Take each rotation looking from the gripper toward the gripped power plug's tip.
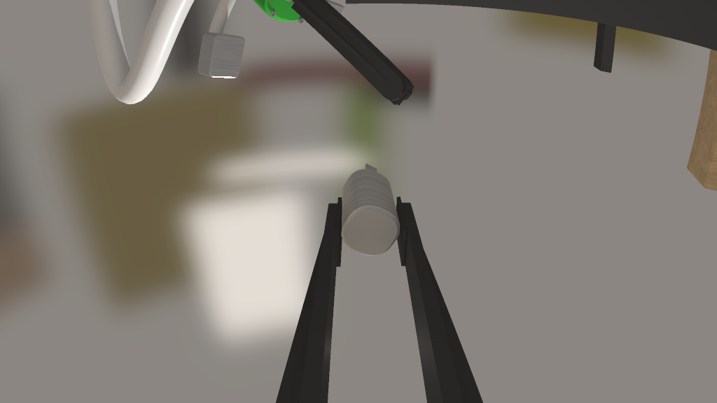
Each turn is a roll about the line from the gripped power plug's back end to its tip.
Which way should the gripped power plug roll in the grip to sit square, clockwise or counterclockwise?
Counterclockwise

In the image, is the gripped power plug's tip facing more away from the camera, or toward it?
Away

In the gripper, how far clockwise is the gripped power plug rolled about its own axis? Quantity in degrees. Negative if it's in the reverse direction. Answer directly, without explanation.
30
